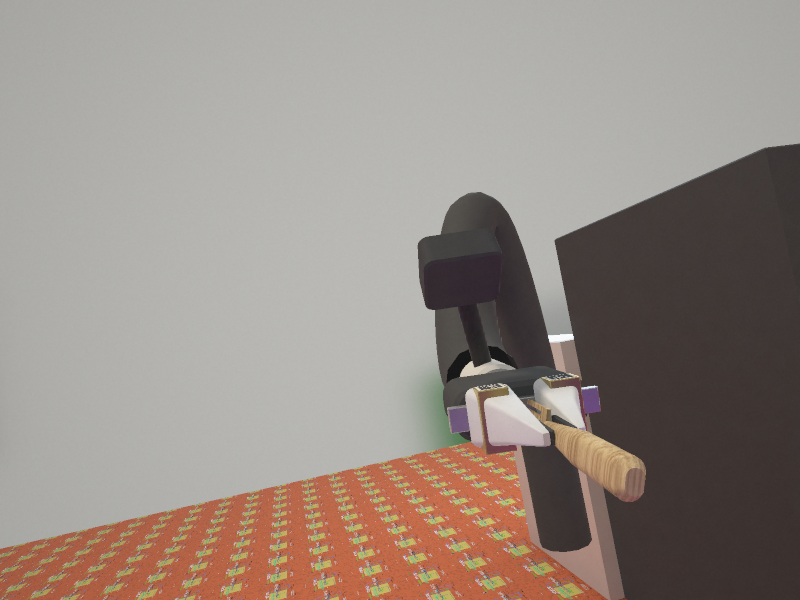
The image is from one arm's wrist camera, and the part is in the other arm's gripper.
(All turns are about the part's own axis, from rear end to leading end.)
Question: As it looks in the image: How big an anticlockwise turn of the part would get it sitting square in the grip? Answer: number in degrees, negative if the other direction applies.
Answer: +15
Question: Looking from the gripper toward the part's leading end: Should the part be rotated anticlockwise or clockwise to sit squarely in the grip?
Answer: clockwise
